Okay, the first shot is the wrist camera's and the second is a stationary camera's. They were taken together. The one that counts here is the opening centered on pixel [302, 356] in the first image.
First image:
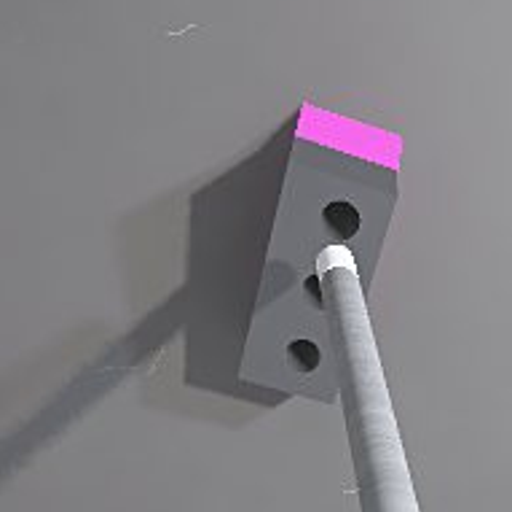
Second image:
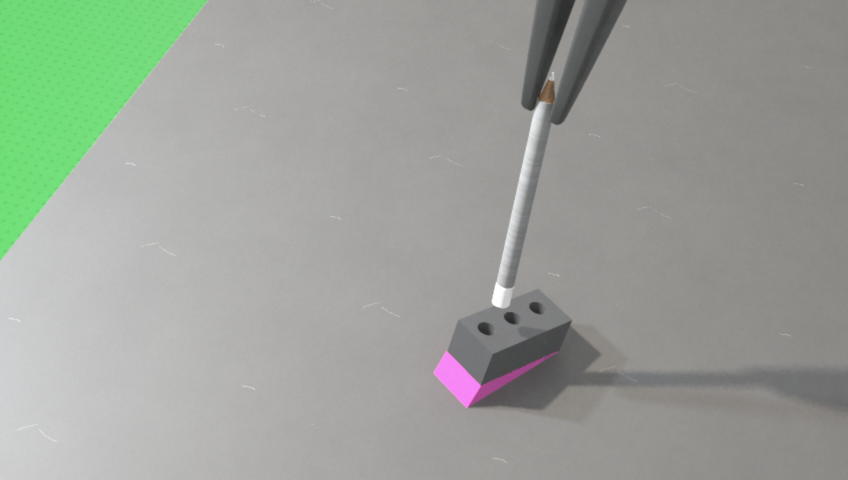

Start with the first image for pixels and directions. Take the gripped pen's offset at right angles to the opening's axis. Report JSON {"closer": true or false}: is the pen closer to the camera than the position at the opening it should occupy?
{"closer": true}
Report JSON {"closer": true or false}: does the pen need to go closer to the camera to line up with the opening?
{"closer": false}
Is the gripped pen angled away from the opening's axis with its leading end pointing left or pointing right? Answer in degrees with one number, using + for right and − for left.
-8
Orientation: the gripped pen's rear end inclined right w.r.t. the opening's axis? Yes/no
Yes
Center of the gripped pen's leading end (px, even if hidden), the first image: [334, 262]
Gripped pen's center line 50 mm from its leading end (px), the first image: [354, 349]
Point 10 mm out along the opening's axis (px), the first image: [300, 371]
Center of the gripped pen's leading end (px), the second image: [500, 304]
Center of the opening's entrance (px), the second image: [537, 308]
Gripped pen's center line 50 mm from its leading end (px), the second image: [517, 231]
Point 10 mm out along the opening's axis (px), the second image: [542, 296]
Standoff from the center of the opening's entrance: 16.9 mm
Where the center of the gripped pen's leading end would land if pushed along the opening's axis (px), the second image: [492, 325]
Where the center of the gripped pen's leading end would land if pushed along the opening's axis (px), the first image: [337, 240]
